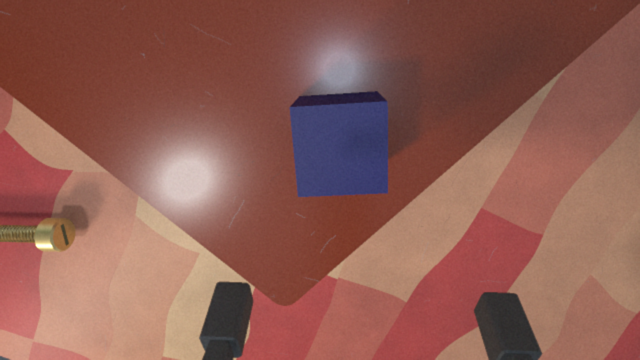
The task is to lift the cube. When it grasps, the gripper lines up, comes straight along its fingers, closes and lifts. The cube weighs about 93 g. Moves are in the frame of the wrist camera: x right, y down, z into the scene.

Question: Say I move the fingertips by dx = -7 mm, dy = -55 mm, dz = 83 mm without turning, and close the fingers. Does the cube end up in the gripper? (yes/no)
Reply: yes

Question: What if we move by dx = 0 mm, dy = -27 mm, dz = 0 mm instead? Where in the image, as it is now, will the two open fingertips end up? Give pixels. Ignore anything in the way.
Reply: (252, 209) and (477, 216)

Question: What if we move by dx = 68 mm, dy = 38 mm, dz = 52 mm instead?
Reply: (418, 338) and (575, 345)

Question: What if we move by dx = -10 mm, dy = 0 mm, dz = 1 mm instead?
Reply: (221, 291) and (443, 300)

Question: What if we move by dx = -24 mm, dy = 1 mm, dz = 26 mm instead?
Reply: (203, 275) and (385, 282)

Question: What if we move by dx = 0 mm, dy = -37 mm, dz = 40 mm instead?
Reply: (269, 177) and (435, 182)

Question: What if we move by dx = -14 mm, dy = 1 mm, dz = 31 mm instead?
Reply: (232, 270) and (408, 277)

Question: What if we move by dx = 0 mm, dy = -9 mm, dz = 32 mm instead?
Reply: (266, 247) and (442, 253)
